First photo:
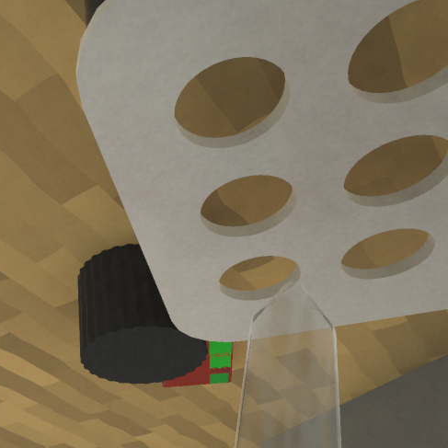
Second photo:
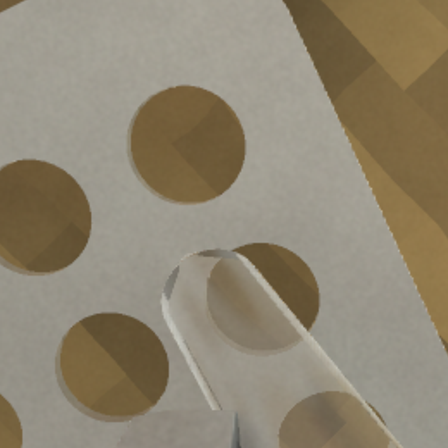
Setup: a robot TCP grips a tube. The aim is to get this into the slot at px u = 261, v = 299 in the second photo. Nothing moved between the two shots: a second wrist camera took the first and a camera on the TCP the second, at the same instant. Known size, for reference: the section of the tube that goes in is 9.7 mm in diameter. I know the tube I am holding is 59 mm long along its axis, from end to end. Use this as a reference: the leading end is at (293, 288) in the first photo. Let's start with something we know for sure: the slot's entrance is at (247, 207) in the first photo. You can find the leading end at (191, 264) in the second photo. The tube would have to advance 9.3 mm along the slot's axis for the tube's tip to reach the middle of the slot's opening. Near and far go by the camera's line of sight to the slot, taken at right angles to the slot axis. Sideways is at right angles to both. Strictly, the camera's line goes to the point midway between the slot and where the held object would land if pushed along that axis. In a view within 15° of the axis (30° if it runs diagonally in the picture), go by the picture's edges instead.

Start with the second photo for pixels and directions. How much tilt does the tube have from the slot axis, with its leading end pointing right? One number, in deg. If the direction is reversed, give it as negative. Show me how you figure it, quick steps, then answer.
Leading end at (191, 264)
30 mm back along its center line: (285, 407)
If it were straight, that would be at (120, 344)
The difference has a component of 156.8 px right
At about 13.7 px/mm, that's 156.8 / 13.7 = 11.4 mm
Its rear end leans asin(11.4 / 30) = 22° that way, so its leading end points left
Answer: -22

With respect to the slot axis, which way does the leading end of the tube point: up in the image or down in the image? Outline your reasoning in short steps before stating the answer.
Leading end at (191, 264)
30 mm back along its center line: (285, 407)
If it were straight, that would be at (120, 344)
The difference has a component of 74.5 px down in the image
At about 13.17 px/mm, that's 74.5 / 13.17 = 5.7 mm
Its rear end leans asin(5.7 / 30) = 11° that way, so its leading end points up in the image
Answer: up

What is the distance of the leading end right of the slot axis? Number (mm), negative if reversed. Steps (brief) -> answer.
Leading end at (191, 264), slot at (261, 299)
Gap along the axis ≈ 9.3 mm
Pushed straight in, it lands at (205, 248)
Its miss has a component of 55.3 px left
Scale that way ≈ 9.01 px/mm
Offset = 55.3 / 9.01 = 6.1 mm
Answer: -6.1

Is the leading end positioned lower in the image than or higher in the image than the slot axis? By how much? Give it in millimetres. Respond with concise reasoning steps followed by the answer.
Leading end at (191, 264), slot at (261, 299)
Gap along the axis ≈ 9.3 mm
Pushed straight in, it lands at (205, 248)
Its miss has a component of 51.1 px up in the image
Scale that way ≈ 8.84 px/mm
Offset = 51.1 / 8.84 = 5.8 mm
Answer: 5.8 mm higher
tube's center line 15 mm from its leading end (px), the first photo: (290, 370)
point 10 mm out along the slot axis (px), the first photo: (266, 265)
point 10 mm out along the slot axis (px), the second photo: (252, 321)
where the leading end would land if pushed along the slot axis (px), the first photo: (274, 235)
